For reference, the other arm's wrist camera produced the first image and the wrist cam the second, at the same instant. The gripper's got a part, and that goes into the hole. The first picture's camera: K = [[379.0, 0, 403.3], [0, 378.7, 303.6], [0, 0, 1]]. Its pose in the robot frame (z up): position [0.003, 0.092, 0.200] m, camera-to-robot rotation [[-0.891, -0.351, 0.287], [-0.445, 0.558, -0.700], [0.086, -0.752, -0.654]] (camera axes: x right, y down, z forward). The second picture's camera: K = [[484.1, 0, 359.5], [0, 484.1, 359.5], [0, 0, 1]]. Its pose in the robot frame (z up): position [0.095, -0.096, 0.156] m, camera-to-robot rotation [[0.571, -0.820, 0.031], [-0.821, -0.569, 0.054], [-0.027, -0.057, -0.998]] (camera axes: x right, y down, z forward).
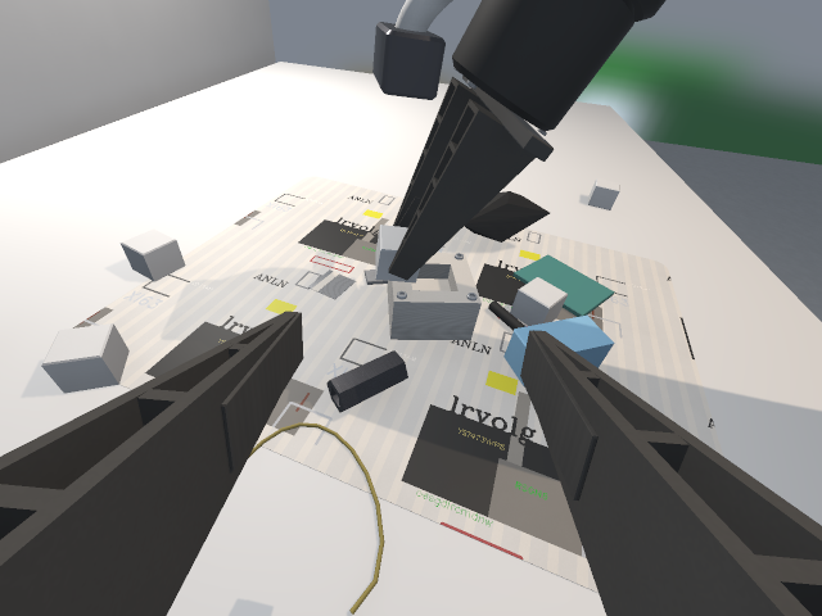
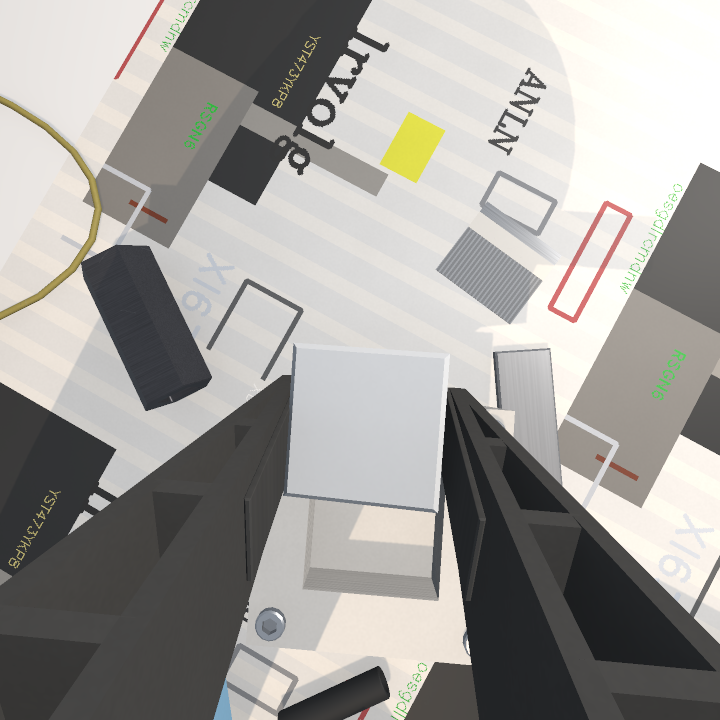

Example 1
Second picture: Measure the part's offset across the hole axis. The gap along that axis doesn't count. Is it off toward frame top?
Yes

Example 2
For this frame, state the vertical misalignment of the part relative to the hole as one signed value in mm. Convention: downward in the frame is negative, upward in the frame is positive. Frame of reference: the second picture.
+27.2 mm

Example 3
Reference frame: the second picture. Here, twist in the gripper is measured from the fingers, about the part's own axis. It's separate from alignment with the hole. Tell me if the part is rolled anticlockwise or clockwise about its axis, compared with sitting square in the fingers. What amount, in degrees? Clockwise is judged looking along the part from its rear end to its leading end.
0°
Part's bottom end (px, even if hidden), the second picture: [378, 409]
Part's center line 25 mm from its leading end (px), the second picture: [364, 426]
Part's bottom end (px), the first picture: [395, 268]

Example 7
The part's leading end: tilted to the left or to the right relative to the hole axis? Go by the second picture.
Right
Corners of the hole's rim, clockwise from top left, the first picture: [408, 263], [450, 264], [458, 291], [412, 290]
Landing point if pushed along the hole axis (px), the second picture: [377, 408]
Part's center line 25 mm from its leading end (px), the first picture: [401, 239]
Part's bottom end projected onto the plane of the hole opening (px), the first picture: [394, 276]

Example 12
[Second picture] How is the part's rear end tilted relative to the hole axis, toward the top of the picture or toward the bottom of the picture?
Down

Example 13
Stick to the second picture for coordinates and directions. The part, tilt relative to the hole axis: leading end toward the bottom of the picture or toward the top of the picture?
Up
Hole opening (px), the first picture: [432, 276]
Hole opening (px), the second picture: [375, 525]
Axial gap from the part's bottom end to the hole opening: 6.9 mm
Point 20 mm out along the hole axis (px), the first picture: [436, 252]

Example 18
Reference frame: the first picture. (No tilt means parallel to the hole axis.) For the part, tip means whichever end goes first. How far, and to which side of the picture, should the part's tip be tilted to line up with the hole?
5° to the right
